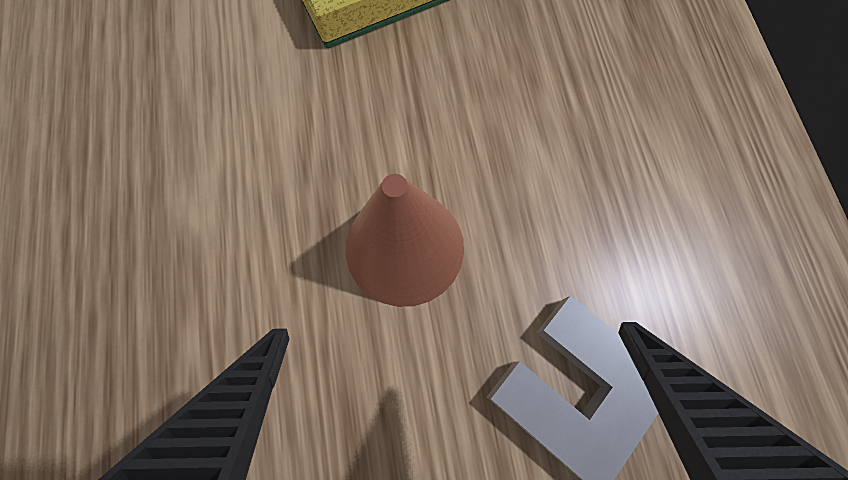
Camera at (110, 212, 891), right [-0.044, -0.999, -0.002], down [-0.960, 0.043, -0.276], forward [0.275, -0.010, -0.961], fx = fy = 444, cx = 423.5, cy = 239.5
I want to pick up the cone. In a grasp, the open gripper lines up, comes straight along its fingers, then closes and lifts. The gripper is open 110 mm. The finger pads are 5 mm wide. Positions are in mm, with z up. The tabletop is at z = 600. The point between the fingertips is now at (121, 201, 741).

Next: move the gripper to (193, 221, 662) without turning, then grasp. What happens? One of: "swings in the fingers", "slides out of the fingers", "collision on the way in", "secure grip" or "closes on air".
secure grip
